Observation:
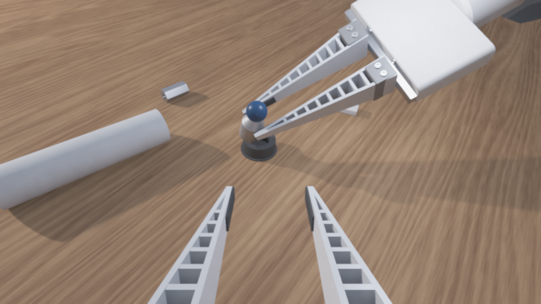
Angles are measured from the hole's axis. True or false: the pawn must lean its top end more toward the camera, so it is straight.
False

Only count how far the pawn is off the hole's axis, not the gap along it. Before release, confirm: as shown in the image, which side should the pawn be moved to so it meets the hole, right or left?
Right

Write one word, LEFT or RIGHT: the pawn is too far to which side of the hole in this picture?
LEFT

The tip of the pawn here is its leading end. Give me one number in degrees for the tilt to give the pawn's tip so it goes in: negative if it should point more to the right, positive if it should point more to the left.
-9°

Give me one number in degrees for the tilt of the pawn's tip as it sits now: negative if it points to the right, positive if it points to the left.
+9°

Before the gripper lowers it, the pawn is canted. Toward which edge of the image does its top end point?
Right
